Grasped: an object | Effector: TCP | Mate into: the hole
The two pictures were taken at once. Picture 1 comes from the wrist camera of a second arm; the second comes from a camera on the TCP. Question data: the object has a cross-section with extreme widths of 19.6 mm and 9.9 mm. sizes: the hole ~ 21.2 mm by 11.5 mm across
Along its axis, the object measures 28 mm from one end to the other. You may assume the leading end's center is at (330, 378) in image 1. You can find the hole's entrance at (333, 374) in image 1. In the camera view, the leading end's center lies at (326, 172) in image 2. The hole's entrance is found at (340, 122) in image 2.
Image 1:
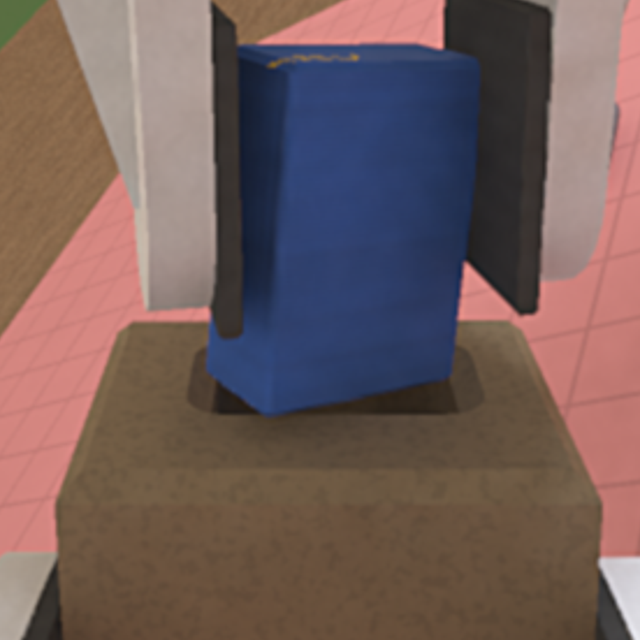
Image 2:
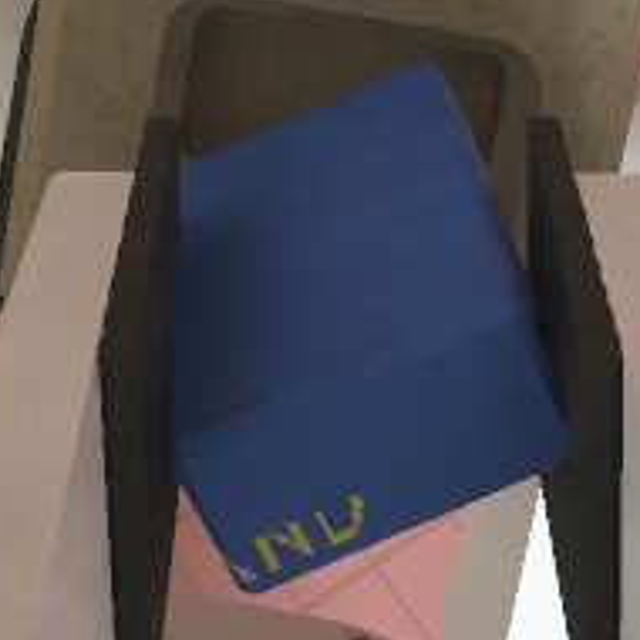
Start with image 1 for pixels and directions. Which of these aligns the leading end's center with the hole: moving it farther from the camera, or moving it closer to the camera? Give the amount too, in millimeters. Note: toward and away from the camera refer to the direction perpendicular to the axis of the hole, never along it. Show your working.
Image 1: leading end at (330, 378), hole at (333, 374)
Image 2: leading end at (326, 172), hole at (340, 122)
Let g be the gap along the axis, d the offset away from image 1's camera, and s the offset to the right in image 1
s ≈ -0.3 mm
In image 1 it looks -0.4 mm out along the axis: 0.91 g + 0.42 d = -0.4
In image 2 it looks 3.2 mm out along the axis: 0.48 g - 0.86 d + 0.19 s = 3.2
Solving: g = 1.0 mm, d = -3.2 mm
=> Farther, 3.2 mm
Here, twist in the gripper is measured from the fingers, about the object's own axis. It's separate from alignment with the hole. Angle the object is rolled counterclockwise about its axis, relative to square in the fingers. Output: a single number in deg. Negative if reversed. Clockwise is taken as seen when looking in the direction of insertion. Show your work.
Across its leading end, its midline runs from (238, 396) to (413, 362)
Square in the fingers, that would run from (223, 378) to (432, 379)
So it's rolled about 23° counterclockwise
=> 23
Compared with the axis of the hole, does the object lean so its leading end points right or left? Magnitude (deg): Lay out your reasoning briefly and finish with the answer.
Leading end at (330, 378)
20 mm back along its center line: (352, 150)
If it were straight, that would be at (329, 150)
The difference has a component of 22.3 px right
At about 12.37 px/mm, that's 22.3 / 12.37 = 1.8 mm
Its tail end leans asin(1.8 / 20) = 5° that way, so its leading end points left
=> Left, 5°
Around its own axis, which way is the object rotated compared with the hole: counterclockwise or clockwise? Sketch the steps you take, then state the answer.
Across its leading end, its midline runs from (238, 396) to (413, 362)
Matched to the hole, that would run from (223, 370) to (437, 387)
So it's rolled about 34° counterclockwise
=> Counterclockwise
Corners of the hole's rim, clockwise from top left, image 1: (217, 348), (447, 348), (463, 403), (208, 404)
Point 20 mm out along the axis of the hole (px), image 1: (333, 154)
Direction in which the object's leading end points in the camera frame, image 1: [-0.08, 0.97, 0.24]
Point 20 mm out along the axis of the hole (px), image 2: (344, 301)
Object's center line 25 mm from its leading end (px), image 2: (372, 419)
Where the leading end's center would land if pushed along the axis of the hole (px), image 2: (326, 164)
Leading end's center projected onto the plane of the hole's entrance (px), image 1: (330, 390)
